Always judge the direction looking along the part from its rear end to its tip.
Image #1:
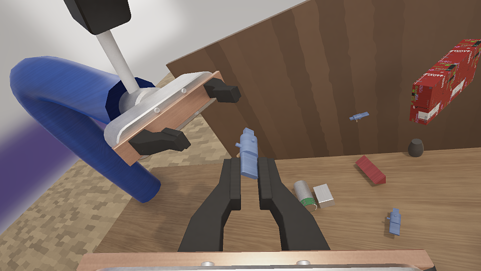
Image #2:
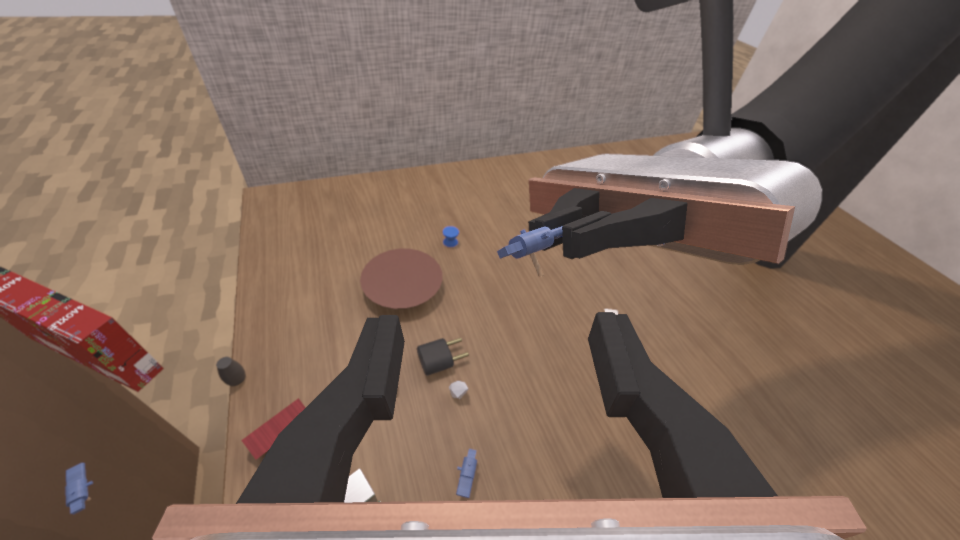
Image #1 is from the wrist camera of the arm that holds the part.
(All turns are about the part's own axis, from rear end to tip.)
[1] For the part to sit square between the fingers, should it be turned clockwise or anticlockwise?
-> Anticlockwise

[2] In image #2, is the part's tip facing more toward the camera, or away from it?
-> Toward
